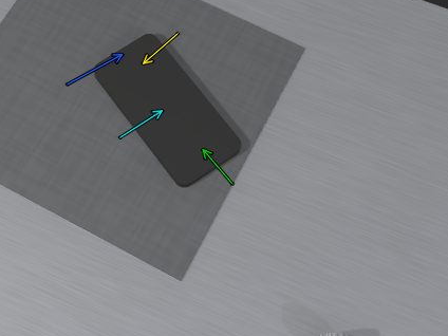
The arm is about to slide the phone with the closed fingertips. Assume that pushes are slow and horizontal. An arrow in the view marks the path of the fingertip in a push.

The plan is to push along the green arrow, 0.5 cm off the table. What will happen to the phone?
It slides along with almost no turn.
